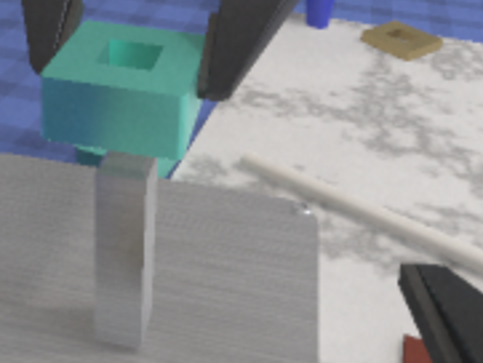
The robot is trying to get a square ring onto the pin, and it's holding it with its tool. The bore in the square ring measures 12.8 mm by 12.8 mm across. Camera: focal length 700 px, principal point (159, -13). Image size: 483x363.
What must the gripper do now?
It's lined up and straight, so push it straight on.
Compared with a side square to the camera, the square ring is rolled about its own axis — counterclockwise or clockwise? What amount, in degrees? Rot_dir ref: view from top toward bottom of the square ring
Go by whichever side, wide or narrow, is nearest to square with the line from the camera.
14 degrees clockwise
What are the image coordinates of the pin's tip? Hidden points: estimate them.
(127, 156)
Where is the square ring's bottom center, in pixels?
(128, 114)
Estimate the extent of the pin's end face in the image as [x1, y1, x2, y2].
[103, 143, 150, 170]
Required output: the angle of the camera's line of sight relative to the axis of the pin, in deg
56
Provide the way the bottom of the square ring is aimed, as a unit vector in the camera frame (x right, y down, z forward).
[-0.04, 0.94, 0.35]
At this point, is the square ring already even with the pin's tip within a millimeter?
No
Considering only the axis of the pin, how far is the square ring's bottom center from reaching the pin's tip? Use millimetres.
11 mm
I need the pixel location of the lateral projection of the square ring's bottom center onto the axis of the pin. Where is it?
(128, 113)
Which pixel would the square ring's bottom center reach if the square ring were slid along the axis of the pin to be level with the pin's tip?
(127, 157)
